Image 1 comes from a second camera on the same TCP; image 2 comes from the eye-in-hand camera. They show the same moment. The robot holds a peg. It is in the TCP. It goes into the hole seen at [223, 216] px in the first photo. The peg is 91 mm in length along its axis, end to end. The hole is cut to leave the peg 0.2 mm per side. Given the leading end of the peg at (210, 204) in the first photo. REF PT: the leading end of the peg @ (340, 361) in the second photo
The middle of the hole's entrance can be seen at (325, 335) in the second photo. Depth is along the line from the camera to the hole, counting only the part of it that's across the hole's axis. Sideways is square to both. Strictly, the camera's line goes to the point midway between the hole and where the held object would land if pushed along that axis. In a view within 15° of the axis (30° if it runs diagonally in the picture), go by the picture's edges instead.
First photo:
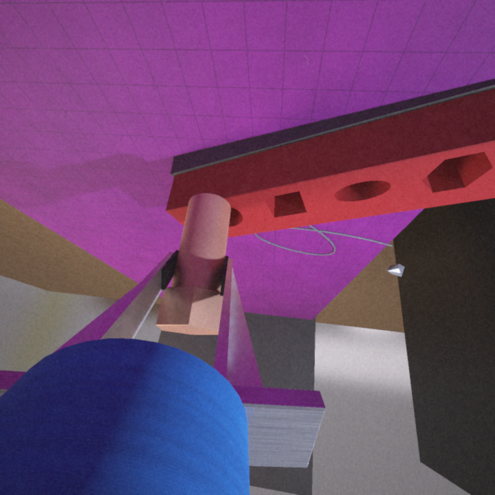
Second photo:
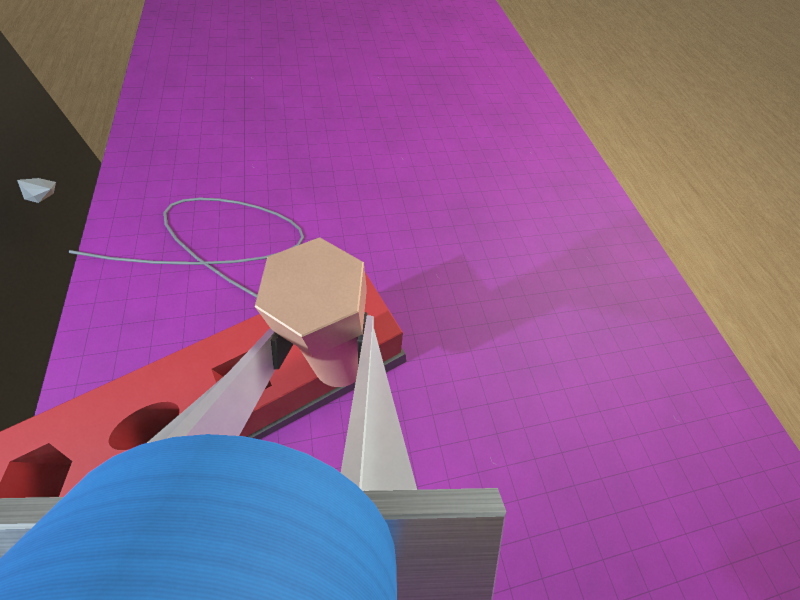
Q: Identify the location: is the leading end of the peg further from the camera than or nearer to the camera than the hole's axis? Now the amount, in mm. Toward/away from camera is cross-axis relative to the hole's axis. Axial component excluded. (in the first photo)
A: 16.0 mm nearer
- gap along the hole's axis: 1.2 mm
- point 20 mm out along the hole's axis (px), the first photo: (221, 238)
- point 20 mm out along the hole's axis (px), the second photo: (320, 321)
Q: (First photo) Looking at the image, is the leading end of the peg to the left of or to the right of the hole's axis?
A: left
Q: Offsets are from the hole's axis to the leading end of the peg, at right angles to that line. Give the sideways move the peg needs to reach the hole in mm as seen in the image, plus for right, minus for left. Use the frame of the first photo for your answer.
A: +11.6 mm
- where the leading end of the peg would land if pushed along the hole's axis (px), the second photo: (341, 362)
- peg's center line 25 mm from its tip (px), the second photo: (335, 346)
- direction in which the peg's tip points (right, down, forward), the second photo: [-0.05, 0.45, 0.89]
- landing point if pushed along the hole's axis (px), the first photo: (210, 203)
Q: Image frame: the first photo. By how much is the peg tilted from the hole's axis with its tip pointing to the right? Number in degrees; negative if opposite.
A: 0.0
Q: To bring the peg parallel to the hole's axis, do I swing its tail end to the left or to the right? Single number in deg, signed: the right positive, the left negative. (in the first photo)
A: 0.0
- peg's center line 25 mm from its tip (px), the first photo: (205, 233)
